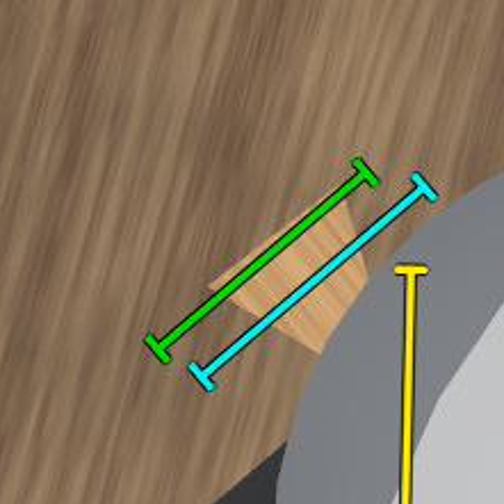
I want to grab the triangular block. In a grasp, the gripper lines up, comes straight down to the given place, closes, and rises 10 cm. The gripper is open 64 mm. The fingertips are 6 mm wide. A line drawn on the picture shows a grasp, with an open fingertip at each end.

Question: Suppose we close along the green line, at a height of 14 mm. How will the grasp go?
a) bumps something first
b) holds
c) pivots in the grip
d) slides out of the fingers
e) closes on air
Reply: b
